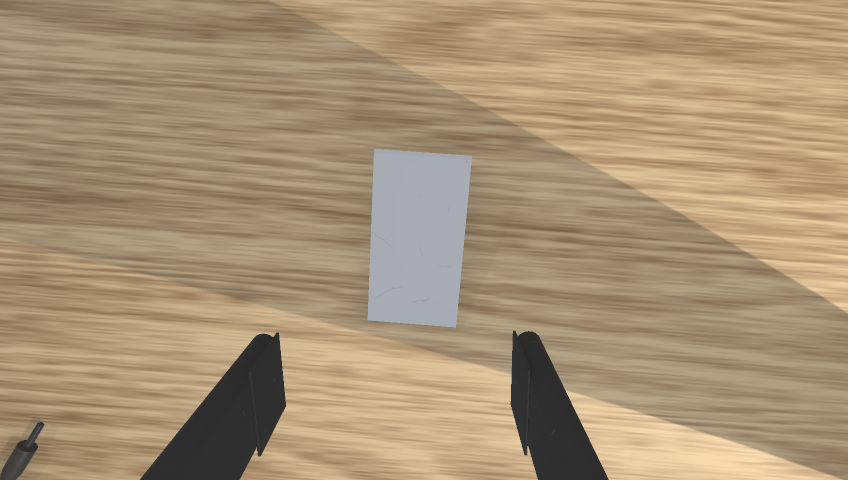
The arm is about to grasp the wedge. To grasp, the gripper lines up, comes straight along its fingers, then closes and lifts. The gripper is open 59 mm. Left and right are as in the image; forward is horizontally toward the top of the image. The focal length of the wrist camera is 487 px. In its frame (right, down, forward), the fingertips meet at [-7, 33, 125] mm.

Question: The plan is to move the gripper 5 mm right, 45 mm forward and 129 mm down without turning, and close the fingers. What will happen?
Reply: It's held firmly, and lifts cleanly.
